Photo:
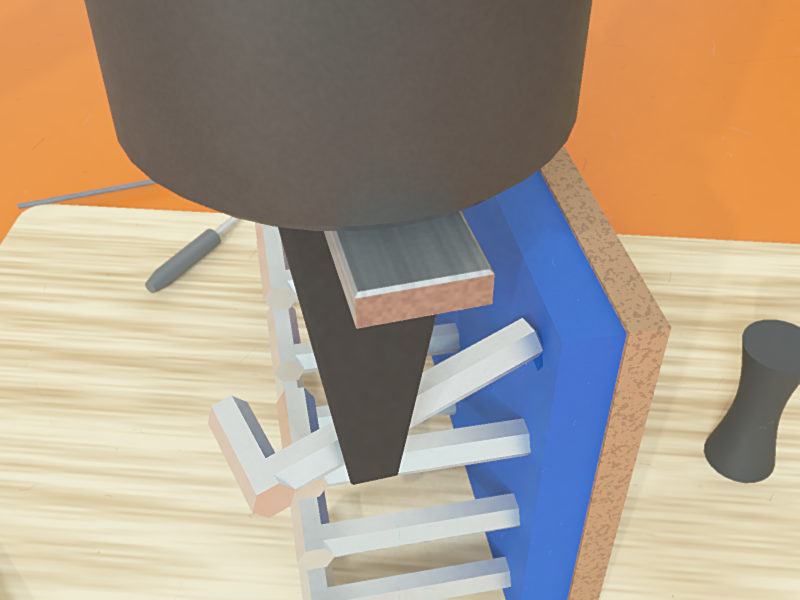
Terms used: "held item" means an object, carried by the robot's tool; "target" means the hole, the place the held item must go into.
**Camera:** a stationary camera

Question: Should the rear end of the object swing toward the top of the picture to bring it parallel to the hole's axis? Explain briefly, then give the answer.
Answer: Tip at (532, 336)
50 mm back along its center line: (335, 445)
If it were straight, that would be at (310, 366)
The difference has a component of 80.6 px toward the bottom of the picture
At about 4.69 px/mm, that's 80.6 / 4.69 = 17.2 mm
Its rear end leans asin(17.2 / 50) = 20° that way, so its tip points toward the top of the picture
Answer: yes
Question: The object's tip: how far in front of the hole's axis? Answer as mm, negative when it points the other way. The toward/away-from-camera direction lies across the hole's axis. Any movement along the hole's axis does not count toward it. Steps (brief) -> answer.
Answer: Tip at (532, 336), hole at (536, 349)
Gap along the axis ≈ 1.5 mm
Pushed straight in, it lands at (538, 335)
Its miss has a component of 4.6 px toward the viewer
Scale that way ≈ 1.23 px/mm
Offset = 4.6 / 1.23 = 3.7 mm
Answer: 3.7
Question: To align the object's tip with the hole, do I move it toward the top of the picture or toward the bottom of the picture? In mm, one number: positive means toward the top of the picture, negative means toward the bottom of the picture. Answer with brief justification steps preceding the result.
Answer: Tip at (532, 336), hole at (536, 349)
Gap along the axis ≈ 1.5 mm
Pushed straight in, it lands at (538, 335)
Its miss has a component of 14.2 px toward the top of the picture
Scale that way ≈ 4.43 px/mm
Offset = 14.2 / 4.43 = 3.2 mm
Answer: -3.2
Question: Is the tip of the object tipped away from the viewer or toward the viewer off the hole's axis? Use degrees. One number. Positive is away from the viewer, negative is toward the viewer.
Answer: 4
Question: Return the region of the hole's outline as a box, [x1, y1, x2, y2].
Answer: [530, 329, 543, 370]
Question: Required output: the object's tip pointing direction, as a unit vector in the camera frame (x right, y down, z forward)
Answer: [0.86, -0.45, 0.22]
